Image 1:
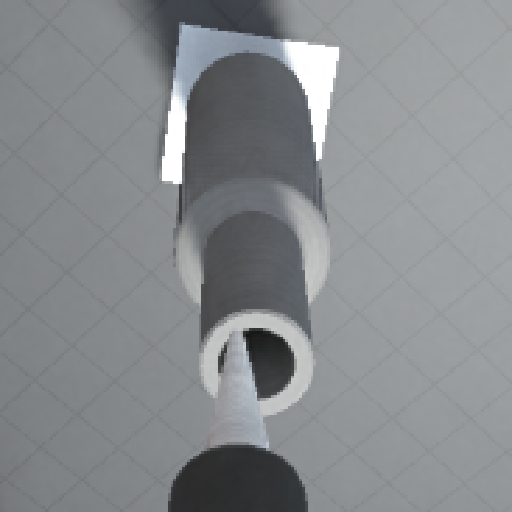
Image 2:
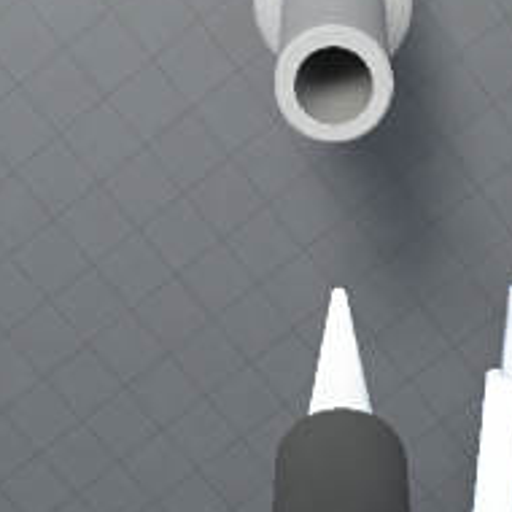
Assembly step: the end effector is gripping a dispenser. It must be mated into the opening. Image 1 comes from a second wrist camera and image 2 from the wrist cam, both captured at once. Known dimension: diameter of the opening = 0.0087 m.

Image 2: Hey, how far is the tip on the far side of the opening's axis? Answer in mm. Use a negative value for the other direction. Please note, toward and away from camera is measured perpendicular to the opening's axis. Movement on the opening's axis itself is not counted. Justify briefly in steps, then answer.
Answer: Image 2: tip at (339, 294), opening at (333, 86)
Image 1: tip at (236, 336), opening at (256, 364)
Let g be the gap along the axis, d the offset away from image 2's camera, and s the offset to the right in image 2
s ≈ 0.4 mm
In image 2 it looks 20.2 mm out along the axis: 0.27 g + 0.96 d = 20.2
In image 1 it looks -2.7 mm out along the axis: 0.38 g - 0.92 d + 0.09 s = -2.7
Solving: g = 26.0 mm, d = 13.7 mm
So: 13.7
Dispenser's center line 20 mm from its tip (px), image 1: (237, 423)
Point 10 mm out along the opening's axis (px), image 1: (257, 400)
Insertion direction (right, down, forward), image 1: [-0.02, -0.51, 0.86]
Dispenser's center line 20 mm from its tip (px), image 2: (340, 382)
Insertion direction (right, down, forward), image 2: [-0.02, -0.51, 0.86]
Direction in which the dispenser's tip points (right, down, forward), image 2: [-0.02, -0.51, 0.86]
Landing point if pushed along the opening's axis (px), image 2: (338, 205)
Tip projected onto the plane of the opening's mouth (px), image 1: (236, 248)
